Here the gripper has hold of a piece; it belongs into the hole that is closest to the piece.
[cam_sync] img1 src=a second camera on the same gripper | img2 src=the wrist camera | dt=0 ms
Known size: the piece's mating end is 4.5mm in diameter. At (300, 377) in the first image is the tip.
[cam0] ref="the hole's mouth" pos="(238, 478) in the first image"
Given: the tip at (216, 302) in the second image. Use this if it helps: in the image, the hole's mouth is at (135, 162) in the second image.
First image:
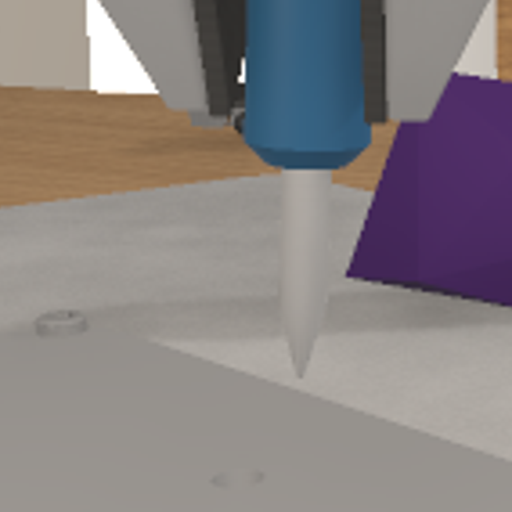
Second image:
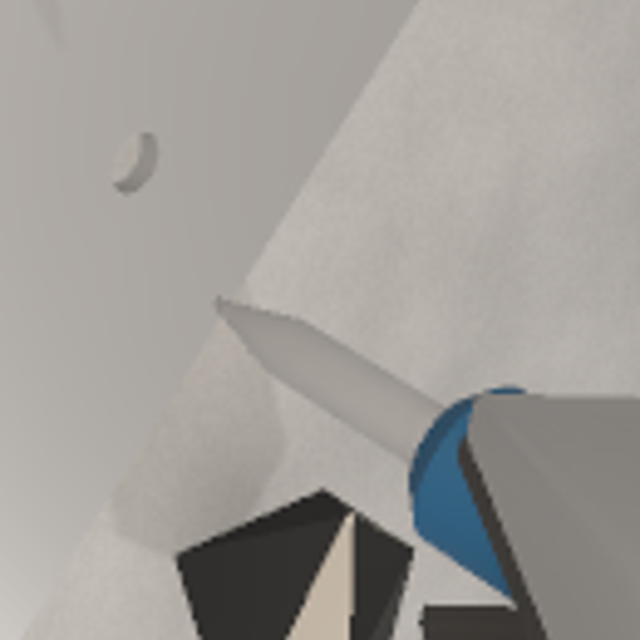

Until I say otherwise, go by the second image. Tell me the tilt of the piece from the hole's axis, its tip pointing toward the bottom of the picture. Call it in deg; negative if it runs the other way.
-3
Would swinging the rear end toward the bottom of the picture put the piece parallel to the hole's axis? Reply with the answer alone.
no
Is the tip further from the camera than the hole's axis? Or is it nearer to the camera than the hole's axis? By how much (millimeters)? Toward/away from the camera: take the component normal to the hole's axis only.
further, 2.5 mm
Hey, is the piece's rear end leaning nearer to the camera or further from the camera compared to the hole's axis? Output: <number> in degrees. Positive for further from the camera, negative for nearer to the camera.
2
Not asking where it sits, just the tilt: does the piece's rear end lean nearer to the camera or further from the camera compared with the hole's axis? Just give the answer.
further
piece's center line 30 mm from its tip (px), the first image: (310, 51)
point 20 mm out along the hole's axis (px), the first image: (228, 270)
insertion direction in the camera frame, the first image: [0.02, 0.99, 0.13]
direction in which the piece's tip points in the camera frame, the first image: [-0.05, 0.99, 0.13]
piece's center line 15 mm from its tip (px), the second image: (384, 409)
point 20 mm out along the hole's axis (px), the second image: (349, 269)
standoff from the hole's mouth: 10.3 mm
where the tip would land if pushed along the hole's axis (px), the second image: (114, 246)
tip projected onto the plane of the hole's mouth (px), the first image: (304, 484)
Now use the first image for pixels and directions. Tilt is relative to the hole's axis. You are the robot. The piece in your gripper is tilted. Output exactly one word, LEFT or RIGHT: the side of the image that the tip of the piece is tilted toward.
LEFT
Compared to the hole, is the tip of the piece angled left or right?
Left.
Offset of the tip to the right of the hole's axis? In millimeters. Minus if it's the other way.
6.1
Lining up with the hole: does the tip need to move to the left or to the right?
left
